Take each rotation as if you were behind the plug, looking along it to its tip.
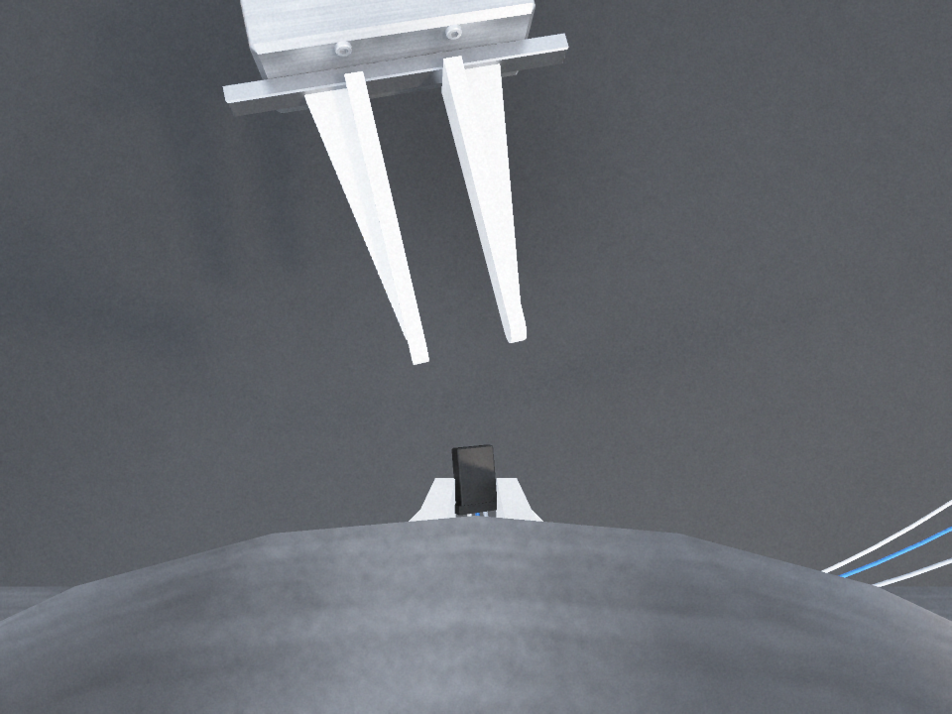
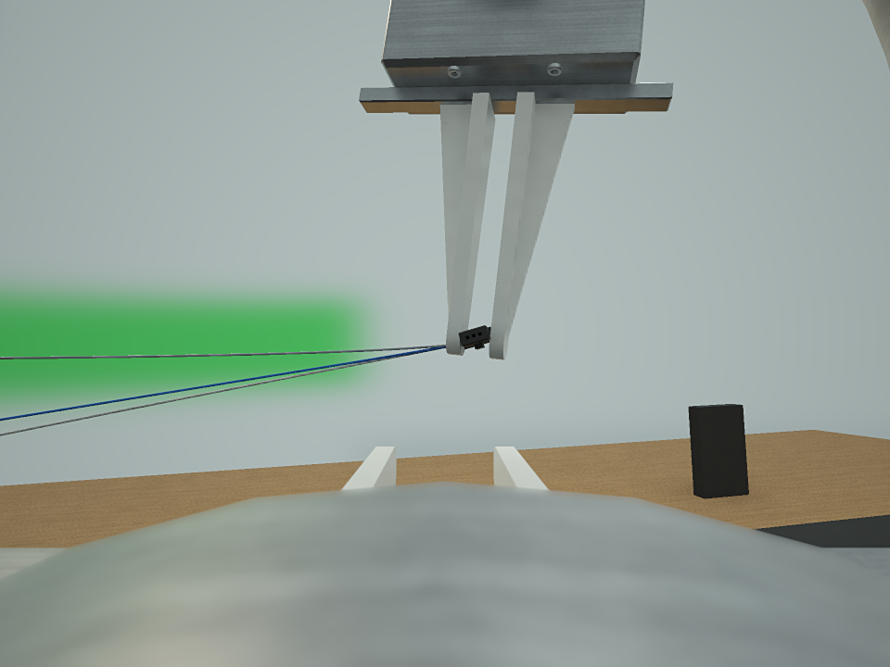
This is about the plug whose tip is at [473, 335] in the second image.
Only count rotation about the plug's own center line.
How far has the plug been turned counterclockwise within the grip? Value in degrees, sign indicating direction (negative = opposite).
-22
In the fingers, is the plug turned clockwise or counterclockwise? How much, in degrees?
22° clockwise
